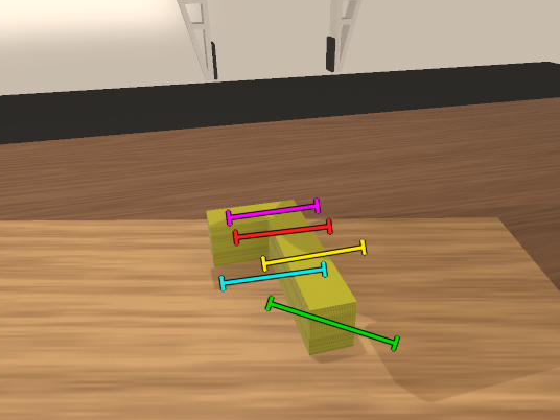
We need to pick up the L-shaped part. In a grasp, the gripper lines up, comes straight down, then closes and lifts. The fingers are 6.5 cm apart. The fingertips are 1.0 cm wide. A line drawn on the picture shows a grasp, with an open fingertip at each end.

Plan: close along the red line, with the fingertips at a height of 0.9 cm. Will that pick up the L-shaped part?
No
